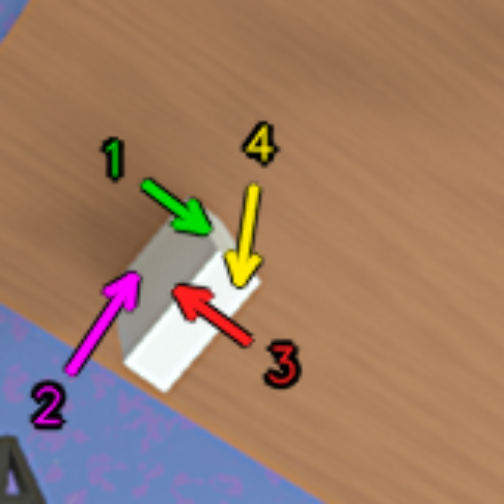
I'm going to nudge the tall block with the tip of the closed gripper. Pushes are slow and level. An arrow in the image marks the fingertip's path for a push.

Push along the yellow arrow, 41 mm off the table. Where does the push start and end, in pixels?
From (253, 189) to (239, 281)

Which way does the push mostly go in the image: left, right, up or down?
down

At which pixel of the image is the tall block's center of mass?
(177, 286)

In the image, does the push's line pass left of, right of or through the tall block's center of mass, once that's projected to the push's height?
Right of it

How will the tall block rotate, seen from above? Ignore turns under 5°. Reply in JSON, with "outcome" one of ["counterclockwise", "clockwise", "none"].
{"outcome": "clockwise"}
